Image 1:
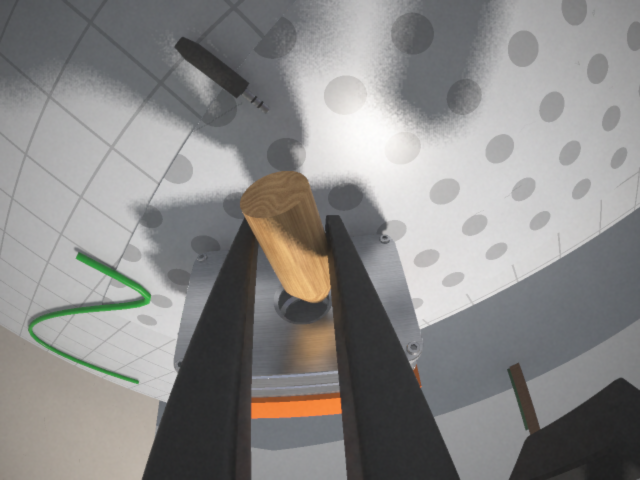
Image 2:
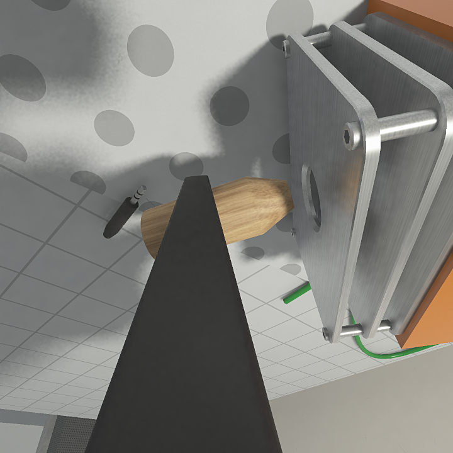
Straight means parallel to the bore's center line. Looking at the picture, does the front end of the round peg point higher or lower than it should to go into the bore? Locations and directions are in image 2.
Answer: higher

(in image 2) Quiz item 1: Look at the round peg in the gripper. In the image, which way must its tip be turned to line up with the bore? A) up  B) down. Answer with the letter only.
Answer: B

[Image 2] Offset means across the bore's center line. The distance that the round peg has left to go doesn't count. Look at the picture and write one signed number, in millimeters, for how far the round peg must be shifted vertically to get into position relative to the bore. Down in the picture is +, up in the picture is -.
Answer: +2.9 mm

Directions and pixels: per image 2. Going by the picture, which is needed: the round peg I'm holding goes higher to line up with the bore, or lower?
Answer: lower

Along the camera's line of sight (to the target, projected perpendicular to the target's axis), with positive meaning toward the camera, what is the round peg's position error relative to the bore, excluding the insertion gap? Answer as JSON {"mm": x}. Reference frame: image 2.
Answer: {"mm": 7.4}

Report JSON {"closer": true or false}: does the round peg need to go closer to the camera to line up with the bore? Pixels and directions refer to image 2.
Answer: {"closer": false}

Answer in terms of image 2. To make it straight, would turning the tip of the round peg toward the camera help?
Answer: No
